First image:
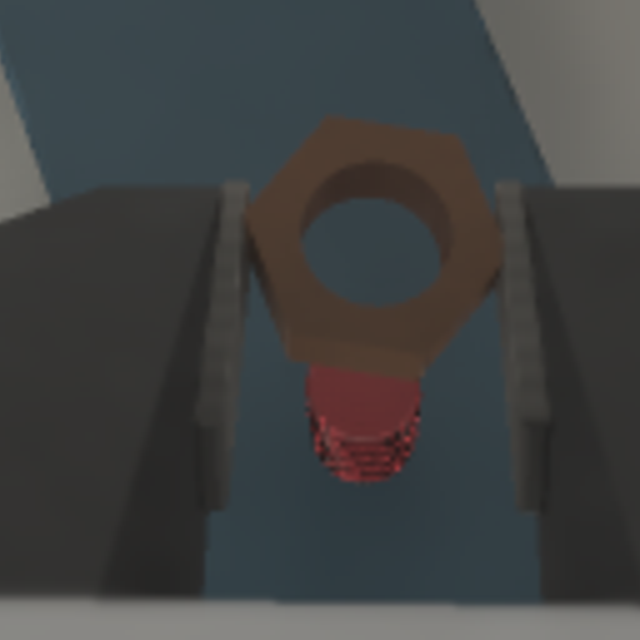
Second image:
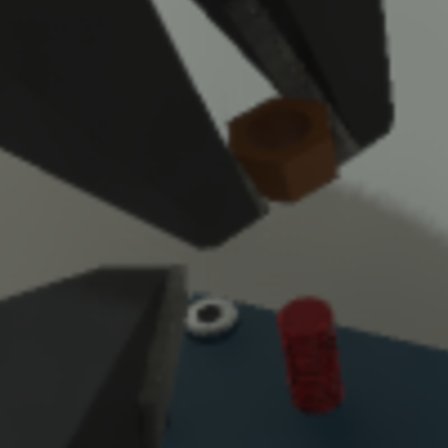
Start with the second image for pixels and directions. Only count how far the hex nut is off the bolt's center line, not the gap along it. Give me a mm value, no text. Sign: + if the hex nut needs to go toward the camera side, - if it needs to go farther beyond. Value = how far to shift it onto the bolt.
-1.0
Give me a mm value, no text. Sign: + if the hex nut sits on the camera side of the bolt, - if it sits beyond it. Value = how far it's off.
1.0
